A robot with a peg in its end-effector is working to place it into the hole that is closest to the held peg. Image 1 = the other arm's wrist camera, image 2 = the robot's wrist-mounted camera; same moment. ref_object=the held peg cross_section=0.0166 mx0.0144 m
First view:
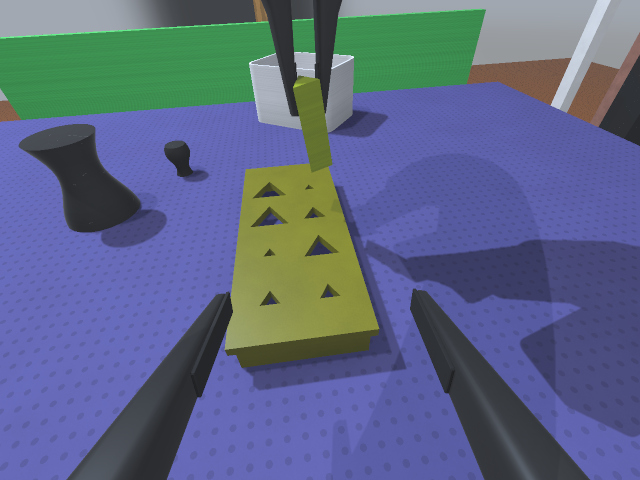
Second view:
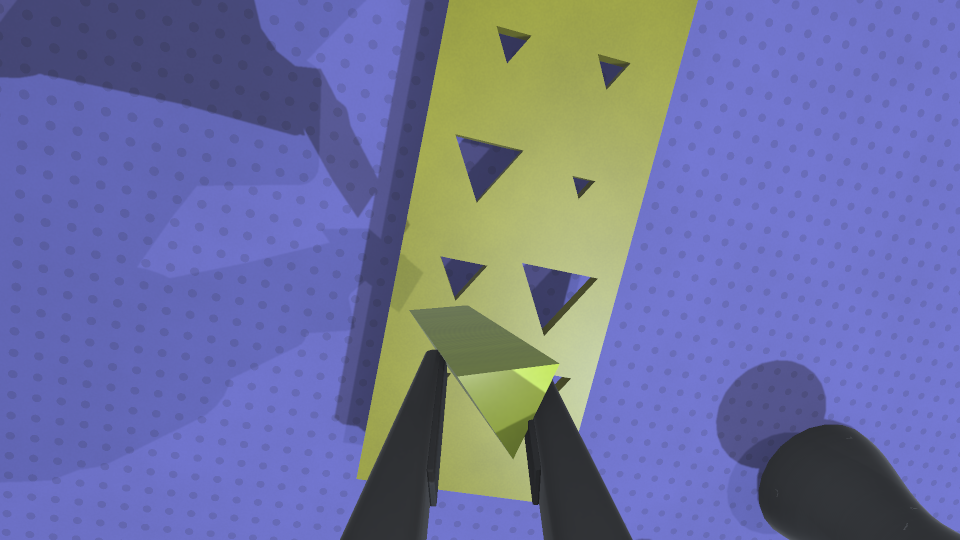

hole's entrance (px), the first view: (314, 213)
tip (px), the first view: (319, 165)
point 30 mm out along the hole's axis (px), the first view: (312, 180)
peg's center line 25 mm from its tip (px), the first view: (313, 135)
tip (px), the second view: (439, 324)
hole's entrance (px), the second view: (461, 274)
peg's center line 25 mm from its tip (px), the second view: (459, 345)
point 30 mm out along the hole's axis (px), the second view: (467, 294)
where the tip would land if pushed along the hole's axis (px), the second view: (437, 293)
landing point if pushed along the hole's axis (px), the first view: (321, 207)
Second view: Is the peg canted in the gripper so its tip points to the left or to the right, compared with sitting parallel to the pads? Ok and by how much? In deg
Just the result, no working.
15° left
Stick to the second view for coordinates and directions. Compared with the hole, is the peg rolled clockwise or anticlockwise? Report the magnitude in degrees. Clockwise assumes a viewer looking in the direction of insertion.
14° anticlockwise
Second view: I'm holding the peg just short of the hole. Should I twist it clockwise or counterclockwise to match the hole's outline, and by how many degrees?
Clockwise, 14 degrees.
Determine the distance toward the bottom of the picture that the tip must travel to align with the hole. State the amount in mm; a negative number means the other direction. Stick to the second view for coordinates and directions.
-7
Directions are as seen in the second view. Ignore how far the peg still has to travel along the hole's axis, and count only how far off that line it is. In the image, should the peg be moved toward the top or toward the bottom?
Top
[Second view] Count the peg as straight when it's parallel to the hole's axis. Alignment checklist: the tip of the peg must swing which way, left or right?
right
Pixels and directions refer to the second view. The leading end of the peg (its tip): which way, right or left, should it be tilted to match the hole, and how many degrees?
Right, 10°
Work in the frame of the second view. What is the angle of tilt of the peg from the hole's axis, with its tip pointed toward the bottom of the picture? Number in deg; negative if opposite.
6
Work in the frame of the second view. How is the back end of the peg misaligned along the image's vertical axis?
Tilted up
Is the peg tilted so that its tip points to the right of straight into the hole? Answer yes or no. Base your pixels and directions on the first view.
yes
